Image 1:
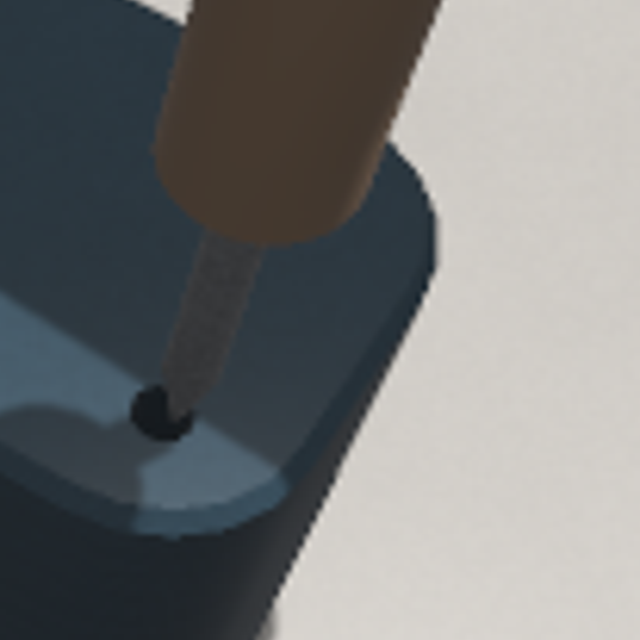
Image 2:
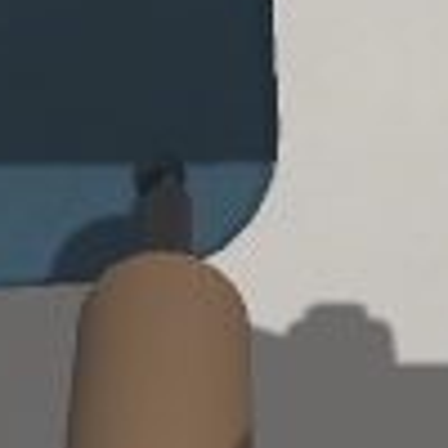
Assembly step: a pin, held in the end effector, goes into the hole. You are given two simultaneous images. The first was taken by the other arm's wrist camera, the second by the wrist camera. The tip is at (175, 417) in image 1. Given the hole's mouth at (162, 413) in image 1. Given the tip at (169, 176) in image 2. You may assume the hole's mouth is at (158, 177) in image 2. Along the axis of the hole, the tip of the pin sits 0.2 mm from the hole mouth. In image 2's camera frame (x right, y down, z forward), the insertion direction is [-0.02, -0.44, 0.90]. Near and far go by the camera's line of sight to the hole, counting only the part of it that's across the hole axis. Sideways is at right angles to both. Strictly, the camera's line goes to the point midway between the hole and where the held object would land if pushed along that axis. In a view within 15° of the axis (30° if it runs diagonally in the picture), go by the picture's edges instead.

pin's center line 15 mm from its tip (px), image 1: (235, 236)
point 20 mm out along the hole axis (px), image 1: (257, 158)
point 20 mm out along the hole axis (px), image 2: (157, 313)
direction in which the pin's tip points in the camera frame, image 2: [-0.01, -0.47, 0.88]
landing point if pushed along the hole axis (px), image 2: (169, 175)
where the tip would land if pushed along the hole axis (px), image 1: (175, 419)
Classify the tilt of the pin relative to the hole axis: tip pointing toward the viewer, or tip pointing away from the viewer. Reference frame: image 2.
toward
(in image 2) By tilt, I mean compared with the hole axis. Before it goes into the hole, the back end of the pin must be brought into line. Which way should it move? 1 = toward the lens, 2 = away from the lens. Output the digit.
1
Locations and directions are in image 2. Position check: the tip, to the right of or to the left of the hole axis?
right
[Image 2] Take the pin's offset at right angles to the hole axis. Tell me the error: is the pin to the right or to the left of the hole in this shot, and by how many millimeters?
To the right, 0.7 millimeters
